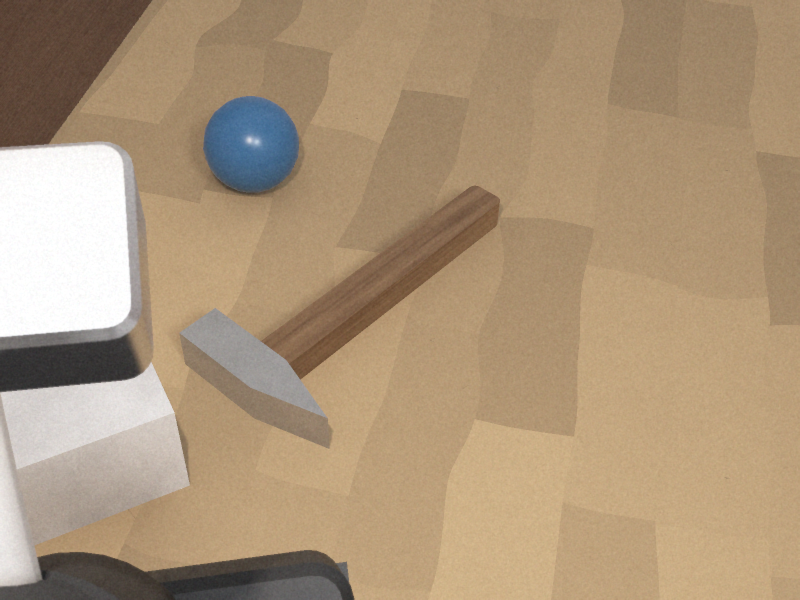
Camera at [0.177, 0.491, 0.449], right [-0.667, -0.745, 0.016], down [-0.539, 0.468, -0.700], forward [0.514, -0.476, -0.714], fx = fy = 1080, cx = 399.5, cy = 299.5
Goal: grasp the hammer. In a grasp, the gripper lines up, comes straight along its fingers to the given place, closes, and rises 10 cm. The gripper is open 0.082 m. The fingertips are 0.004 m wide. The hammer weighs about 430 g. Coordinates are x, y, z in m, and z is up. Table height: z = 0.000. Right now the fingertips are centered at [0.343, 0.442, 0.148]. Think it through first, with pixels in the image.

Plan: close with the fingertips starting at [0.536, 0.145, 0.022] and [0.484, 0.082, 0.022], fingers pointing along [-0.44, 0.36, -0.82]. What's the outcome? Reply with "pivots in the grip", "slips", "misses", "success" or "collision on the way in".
Open fingertips: [418, 206] and [552, 204]
Their height above the table: 0.022 m
Way in: clear.
Between the pads: nothing. They close 0.002 m short of it.
Answer: misses
